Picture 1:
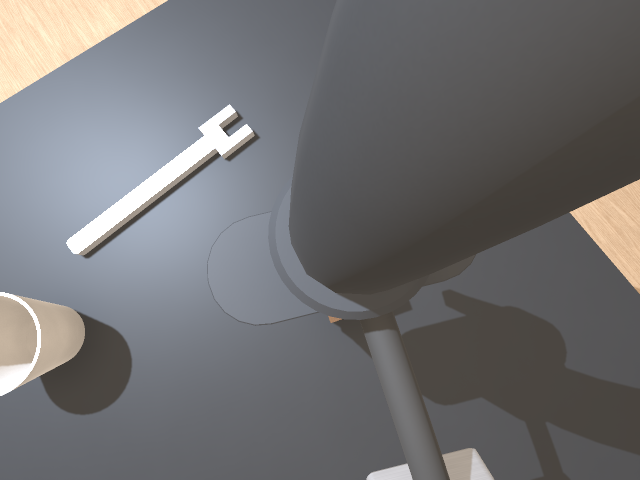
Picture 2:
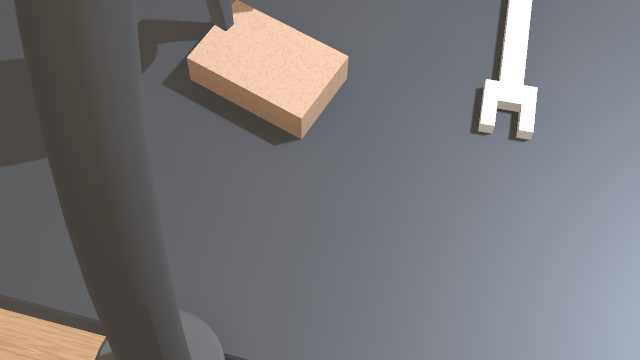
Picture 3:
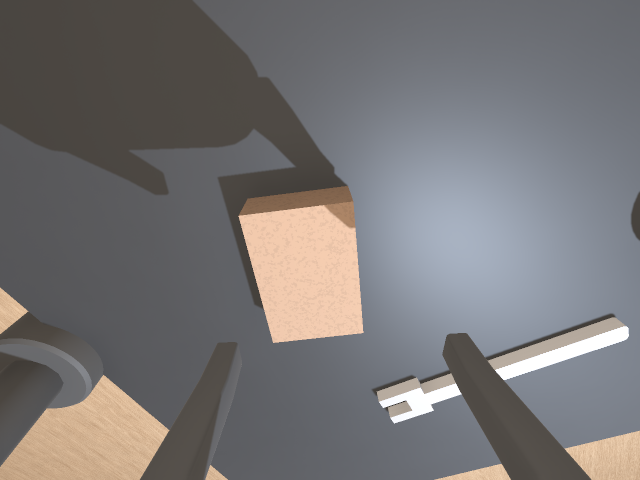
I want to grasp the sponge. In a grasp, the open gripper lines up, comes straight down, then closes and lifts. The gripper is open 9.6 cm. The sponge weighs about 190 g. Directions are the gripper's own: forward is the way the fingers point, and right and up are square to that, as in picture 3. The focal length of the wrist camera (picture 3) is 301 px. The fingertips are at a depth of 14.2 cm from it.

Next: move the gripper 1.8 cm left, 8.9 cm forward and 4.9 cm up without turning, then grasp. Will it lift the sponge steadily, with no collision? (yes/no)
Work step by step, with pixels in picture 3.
Open fingertips: [230, 192] and [377, 186]
Their height above the table: 1.2 cm
Way in: clear.
The fingers overlap it by 1.8 cm from their tips.
They only catch its edge, so the first finger pushes it aside.
Answer: no
